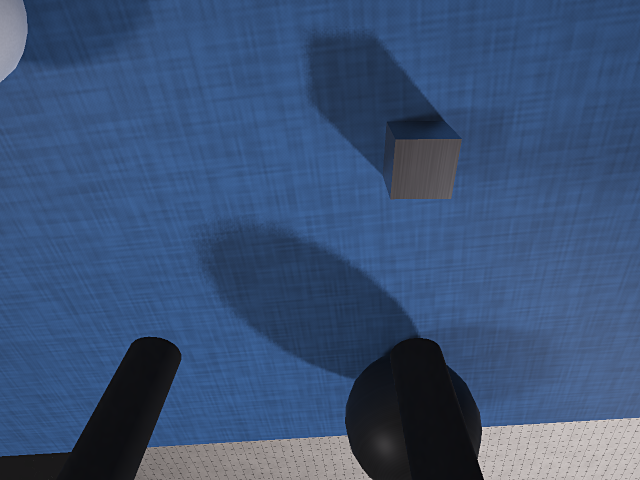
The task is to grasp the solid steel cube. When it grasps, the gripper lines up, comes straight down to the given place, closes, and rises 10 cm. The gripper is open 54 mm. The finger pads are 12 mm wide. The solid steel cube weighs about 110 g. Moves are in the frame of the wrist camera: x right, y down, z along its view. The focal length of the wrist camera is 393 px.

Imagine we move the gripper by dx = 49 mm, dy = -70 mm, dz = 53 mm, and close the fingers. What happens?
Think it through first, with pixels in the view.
Open fingertips: (351, 136) and (489, 136)
Their height above the table: 11 mm
Way in: clear.
The fingers overlap it by 13 mm from their tips.
Width at the pads: 23 mm
Once gripped, the pads press on it head-on.
Weight: about 110 g
Center of mass: (418, 159), 9 mm horizontally from the middle of where it's gripped
The pads can hold that.
Answer: It's held firmly, and lifts cleanly.

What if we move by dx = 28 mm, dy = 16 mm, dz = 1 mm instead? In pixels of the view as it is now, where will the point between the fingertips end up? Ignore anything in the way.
(391, 412)
